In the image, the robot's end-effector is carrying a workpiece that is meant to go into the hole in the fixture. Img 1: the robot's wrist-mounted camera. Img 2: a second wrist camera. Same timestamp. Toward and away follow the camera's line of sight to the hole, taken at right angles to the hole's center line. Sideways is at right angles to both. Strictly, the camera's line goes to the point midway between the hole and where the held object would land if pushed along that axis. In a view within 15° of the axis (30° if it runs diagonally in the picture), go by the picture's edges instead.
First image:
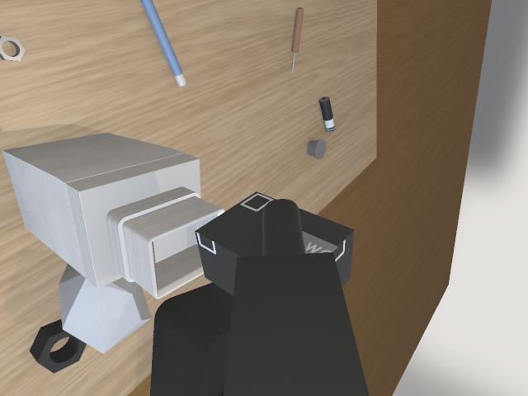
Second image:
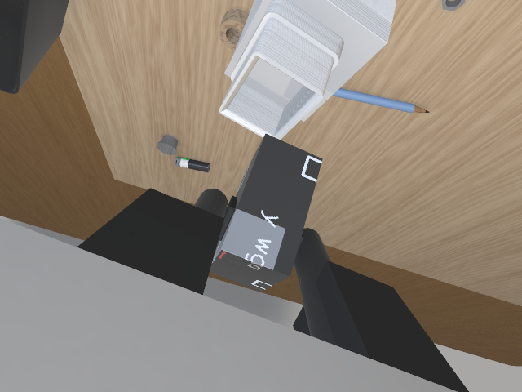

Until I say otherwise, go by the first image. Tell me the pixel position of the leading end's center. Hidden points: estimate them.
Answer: (230, 233)

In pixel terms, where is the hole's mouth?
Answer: (192, 252)

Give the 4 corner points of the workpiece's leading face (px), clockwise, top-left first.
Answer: (194, 230), (255, 191), (260, 234), (204, 277)

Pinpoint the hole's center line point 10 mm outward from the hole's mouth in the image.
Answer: (205, 260)

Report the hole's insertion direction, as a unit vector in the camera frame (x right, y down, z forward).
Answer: [-0.75, -0.30, 0.58]

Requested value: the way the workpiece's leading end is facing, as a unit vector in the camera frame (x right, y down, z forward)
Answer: [-0.75, -0.30, 0.58]

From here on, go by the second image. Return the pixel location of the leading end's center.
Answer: (279, 166)

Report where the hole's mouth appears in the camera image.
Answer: (266, 104)

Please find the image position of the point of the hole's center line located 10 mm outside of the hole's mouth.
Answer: (259, 121)

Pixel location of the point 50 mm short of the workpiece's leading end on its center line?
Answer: (243, 272)

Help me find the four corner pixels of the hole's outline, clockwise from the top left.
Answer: (258, 61), (314, 96), (272, 138), (225, 111)

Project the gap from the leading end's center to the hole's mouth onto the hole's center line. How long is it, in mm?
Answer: 21.6 mm

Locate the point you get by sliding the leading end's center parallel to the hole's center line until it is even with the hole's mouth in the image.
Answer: (292, 130)

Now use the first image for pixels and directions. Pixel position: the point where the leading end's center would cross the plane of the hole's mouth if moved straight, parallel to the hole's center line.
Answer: (199, 217)

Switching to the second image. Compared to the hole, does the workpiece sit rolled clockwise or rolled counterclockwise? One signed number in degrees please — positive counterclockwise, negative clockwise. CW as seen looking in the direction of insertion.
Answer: 10

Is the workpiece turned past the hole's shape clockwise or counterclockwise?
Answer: counterclockwise

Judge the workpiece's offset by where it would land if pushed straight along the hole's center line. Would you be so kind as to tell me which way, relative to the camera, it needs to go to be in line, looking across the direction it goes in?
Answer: Toward the camera

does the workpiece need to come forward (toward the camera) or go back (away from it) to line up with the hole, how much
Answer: forward, 10.0 mm

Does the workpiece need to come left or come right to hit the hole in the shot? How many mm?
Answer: Left, 15.3 mm

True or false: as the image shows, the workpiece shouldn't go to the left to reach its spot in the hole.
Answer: False

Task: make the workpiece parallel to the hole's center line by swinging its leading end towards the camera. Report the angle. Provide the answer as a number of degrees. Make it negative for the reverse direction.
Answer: 0
